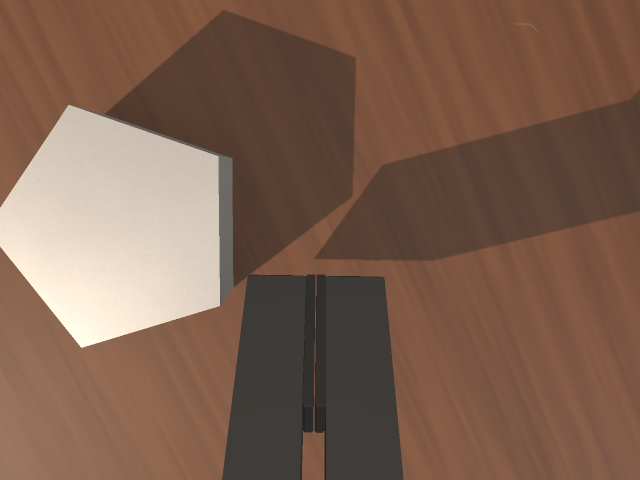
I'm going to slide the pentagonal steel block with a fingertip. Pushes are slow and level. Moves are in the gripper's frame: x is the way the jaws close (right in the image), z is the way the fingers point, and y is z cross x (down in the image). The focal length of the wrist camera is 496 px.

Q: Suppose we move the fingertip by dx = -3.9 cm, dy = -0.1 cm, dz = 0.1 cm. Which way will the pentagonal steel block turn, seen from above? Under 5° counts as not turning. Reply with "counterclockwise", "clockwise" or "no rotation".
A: clockwise

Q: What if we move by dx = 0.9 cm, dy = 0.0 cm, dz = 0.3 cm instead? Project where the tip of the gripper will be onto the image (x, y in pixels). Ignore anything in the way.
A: (351, 282)

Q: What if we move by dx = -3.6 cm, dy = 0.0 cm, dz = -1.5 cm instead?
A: (159, 344)

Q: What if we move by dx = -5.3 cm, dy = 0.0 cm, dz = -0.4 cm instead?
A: (101, 301)

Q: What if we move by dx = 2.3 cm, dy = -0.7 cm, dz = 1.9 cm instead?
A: (401, 220)
